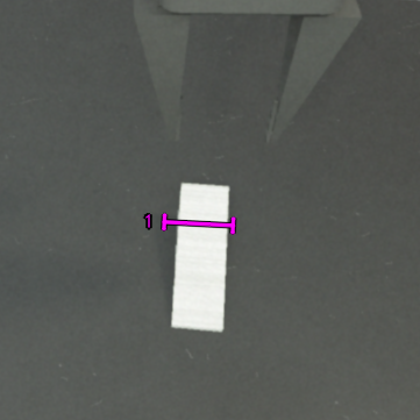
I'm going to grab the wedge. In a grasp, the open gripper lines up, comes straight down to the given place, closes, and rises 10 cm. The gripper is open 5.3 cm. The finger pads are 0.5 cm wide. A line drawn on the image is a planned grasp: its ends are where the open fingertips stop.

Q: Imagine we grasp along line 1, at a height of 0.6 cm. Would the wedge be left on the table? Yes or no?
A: No
